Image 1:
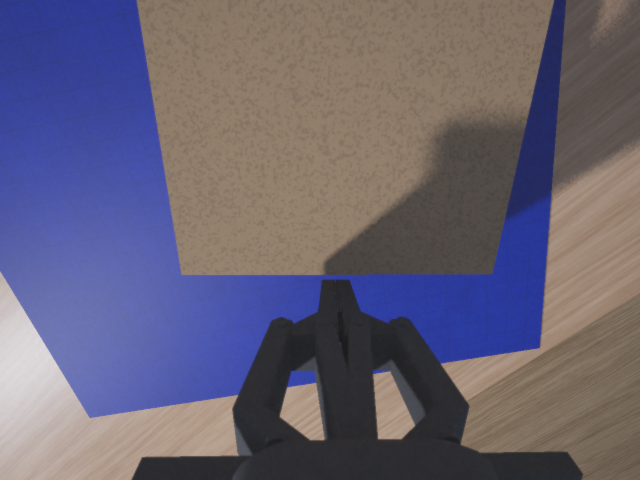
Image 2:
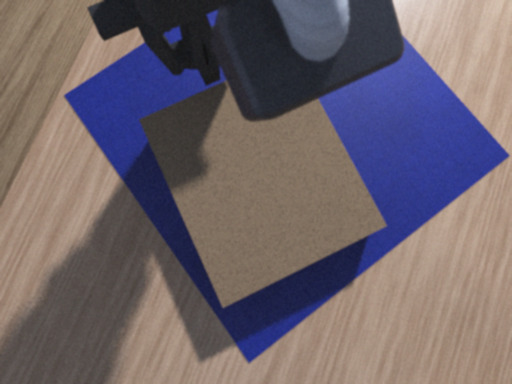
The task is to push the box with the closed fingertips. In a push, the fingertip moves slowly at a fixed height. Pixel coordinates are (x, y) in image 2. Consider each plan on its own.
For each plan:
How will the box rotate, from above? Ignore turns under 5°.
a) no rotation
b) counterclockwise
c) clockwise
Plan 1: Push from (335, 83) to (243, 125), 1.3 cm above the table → b
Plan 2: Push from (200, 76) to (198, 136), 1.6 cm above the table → b
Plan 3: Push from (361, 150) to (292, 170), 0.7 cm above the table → a
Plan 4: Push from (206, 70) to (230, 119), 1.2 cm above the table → a
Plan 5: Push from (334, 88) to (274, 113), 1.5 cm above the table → b
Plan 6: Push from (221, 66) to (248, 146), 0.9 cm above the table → a
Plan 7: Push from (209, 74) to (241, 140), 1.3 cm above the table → a
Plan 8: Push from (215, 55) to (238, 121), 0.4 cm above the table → a
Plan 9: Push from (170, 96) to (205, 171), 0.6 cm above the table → b
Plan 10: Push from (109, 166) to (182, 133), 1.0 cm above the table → c
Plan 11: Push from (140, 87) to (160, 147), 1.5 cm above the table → b
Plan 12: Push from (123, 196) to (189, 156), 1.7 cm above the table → c
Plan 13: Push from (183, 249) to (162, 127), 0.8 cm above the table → c
